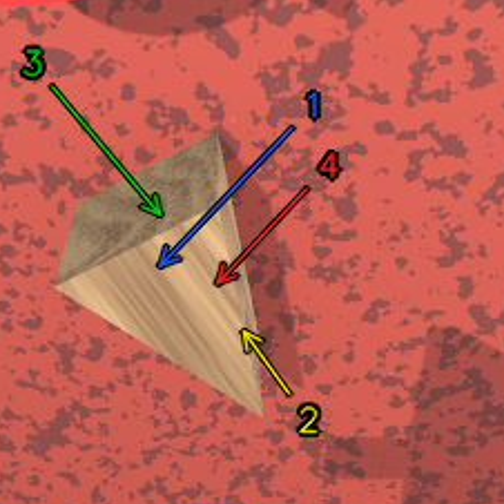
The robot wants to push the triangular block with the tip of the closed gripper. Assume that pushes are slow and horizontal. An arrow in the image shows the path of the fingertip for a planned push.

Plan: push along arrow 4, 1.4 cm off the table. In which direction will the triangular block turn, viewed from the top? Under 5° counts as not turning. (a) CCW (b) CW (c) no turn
b
